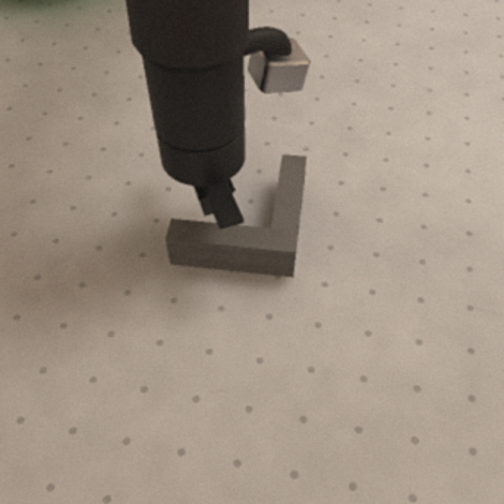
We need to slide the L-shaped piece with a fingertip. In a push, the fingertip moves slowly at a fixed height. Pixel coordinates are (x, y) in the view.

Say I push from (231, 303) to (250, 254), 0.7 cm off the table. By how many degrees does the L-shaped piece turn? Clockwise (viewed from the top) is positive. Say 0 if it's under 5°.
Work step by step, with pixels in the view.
In the view, it goes mostly up.
The center of mass is at (259, 227). Projected to the push's height, it's at (259, 234).
The push's line passes through the center of mass.
Pushing up, through the center of mass, slides it with almost no turn.
Answer: 0
